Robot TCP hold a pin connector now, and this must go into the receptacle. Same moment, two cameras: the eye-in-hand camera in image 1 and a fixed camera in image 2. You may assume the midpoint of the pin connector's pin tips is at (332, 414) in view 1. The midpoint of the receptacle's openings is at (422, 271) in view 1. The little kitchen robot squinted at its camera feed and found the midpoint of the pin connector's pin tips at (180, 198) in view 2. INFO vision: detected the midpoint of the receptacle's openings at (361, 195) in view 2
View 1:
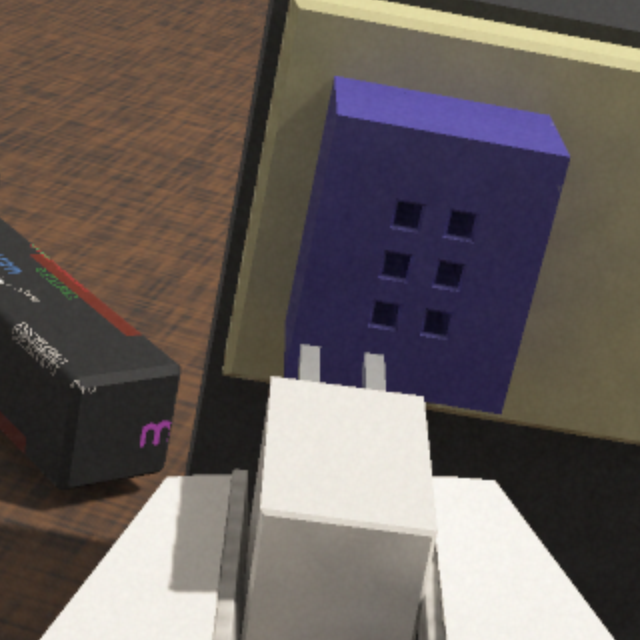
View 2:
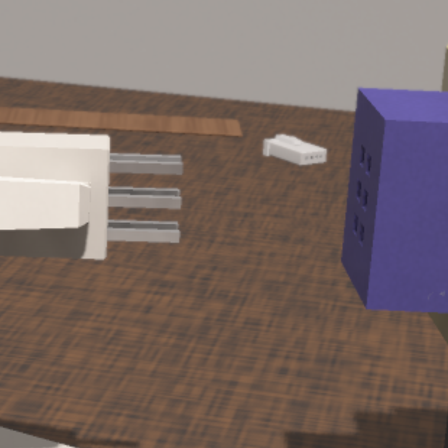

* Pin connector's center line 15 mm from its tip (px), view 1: (331, 510)
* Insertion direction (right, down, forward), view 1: [0.00, -0.43, 0.90]
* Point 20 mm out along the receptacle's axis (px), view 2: (221, 188)
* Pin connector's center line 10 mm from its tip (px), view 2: (112, 196)
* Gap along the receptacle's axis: 25.1 mm
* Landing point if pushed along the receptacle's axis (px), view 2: (349, 206)
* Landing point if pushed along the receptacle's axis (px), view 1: (326, 294)

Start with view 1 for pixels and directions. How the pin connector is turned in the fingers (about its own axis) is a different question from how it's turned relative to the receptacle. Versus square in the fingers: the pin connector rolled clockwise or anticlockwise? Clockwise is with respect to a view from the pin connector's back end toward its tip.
Clockwise

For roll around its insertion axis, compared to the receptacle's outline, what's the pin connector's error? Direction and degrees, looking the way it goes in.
Counterclockwise 3°

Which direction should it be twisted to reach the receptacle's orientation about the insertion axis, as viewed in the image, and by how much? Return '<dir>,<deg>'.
clockwise,3

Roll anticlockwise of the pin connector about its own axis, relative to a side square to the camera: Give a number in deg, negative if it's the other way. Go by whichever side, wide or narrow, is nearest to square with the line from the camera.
-8

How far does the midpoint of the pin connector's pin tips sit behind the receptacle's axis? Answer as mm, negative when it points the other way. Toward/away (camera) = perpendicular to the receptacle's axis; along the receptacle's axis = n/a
+1.2

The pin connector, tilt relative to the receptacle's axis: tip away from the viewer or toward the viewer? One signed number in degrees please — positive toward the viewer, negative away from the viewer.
+1

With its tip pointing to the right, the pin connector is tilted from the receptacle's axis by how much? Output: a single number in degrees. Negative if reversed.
+1
